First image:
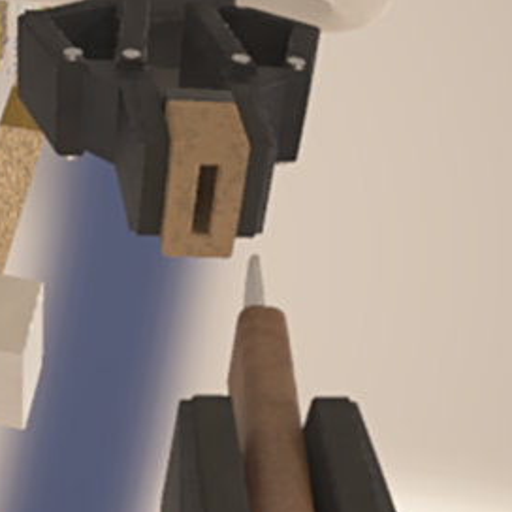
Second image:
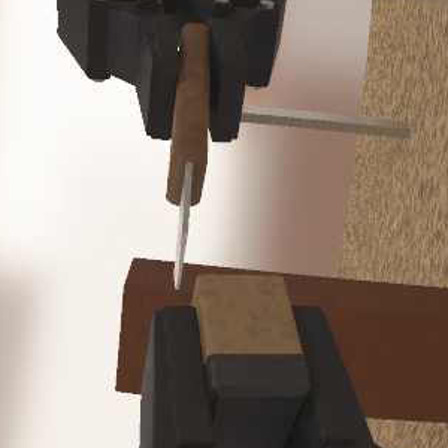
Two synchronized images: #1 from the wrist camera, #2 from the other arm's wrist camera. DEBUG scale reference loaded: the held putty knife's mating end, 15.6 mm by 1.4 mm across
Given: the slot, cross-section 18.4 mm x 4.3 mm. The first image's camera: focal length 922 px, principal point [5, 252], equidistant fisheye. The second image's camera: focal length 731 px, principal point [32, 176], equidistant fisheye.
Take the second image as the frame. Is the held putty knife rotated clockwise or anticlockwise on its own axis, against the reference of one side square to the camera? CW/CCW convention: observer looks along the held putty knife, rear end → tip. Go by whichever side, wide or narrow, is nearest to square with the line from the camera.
anticlockwise
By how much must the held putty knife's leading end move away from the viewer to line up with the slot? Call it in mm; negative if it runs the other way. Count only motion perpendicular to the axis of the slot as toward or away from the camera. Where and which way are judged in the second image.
-3
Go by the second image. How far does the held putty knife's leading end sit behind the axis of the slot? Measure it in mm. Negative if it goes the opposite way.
+3
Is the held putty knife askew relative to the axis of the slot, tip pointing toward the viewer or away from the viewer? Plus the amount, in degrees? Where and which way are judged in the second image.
away, 8°
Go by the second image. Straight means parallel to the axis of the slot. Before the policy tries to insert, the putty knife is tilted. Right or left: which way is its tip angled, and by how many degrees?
Left, 9 degrees
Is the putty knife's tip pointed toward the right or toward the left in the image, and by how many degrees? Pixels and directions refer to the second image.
Toward the left, 9°
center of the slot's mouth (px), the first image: [204, 201]
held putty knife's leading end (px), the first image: [248, 270]
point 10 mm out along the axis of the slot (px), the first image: [209, 227]
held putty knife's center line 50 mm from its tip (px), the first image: [261, 410]
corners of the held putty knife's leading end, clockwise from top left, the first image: [248, 259], [251, 260], [248, 281], [245, 281]
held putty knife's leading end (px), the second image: [178, 282]
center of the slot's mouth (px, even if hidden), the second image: [227, 332]
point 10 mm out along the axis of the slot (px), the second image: [221, 297]
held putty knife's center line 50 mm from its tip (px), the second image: [189, 132]
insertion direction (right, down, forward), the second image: [-0.07, 0.57, -0.82]
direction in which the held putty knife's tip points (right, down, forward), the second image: [-0.20, 0.69, -0.69]
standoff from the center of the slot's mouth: 19 mm
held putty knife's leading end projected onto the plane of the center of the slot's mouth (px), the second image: [185, 347]
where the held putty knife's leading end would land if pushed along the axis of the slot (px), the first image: [235, 220]
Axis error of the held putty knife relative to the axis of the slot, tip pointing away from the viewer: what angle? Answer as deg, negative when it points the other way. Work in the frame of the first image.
+12
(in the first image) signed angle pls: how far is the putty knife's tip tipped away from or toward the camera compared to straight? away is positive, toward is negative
+12°
